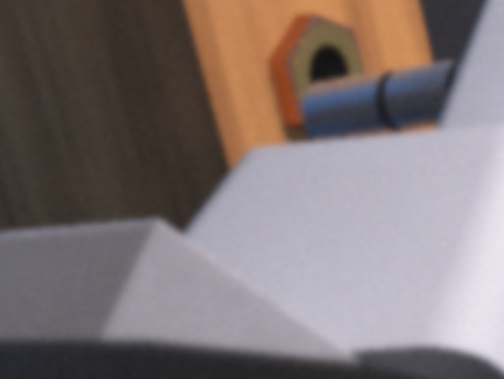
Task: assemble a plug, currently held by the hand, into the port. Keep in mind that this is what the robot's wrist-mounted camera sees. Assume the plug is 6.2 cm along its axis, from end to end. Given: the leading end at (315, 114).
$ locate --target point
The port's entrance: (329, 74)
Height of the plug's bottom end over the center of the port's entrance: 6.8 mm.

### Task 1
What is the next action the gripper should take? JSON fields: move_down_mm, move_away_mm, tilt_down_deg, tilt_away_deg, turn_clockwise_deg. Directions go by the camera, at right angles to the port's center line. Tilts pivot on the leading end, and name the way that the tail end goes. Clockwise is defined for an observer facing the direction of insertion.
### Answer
{"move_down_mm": -4.2, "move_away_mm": 12.2, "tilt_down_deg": 4, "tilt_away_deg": 0, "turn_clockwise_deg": 0}
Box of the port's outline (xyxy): [308, 43, 349, 104]
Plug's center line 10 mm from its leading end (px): (404, 100)
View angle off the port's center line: 54°
